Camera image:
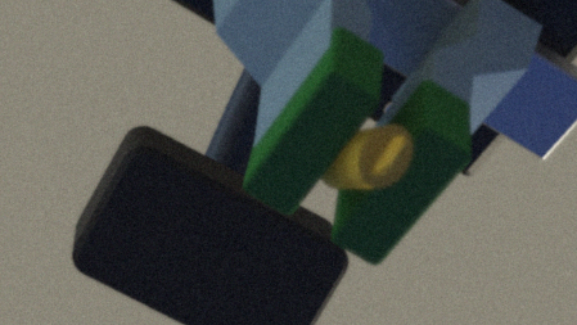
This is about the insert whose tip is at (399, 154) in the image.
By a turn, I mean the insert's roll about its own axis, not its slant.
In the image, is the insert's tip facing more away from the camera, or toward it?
toward

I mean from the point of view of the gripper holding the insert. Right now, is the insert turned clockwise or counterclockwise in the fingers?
counterclockwise

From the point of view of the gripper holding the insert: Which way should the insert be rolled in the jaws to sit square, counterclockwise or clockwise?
clockwise

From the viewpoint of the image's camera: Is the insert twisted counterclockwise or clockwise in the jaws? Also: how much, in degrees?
5 deg clockwise
